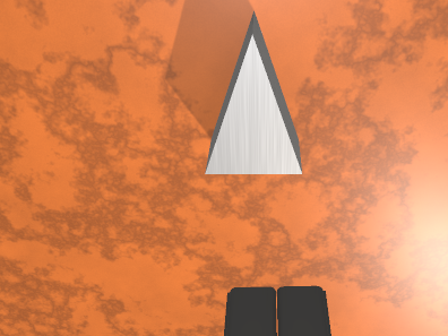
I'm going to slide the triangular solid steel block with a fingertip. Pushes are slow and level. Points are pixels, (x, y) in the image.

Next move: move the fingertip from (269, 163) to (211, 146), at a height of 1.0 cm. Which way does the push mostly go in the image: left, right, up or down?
left

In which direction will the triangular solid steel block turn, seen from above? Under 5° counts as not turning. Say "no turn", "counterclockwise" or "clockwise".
clockwise
